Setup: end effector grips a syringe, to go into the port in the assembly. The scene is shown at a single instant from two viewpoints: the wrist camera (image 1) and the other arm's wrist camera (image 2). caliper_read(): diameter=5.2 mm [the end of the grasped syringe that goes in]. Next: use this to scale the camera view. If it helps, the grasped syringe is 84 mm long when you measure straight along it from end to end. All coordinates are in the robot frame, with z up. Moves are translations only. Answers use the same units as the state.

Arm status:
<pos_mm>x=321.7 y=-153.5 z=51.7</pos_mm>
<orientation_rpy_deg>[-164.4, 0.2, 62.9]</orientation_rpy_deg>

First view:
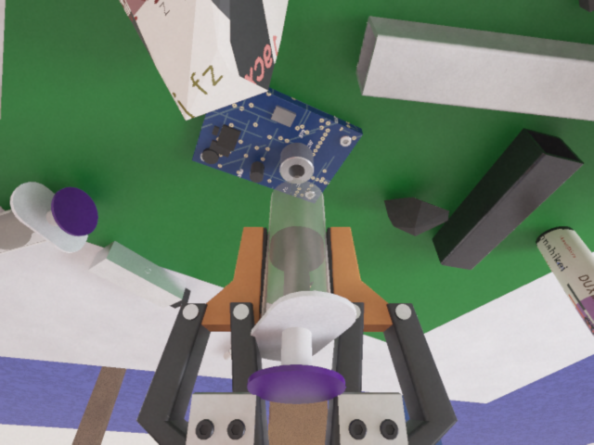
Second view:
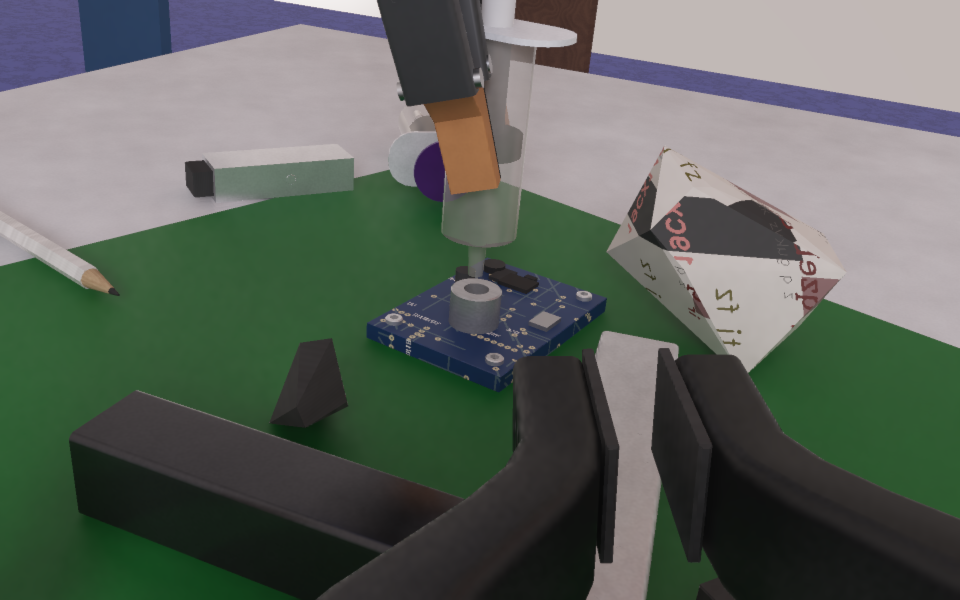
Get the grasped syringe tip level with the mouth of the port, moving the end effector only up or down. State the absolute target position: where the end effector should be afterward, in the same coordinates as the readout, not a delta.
x=321.7 y=-153.5 z=47.1
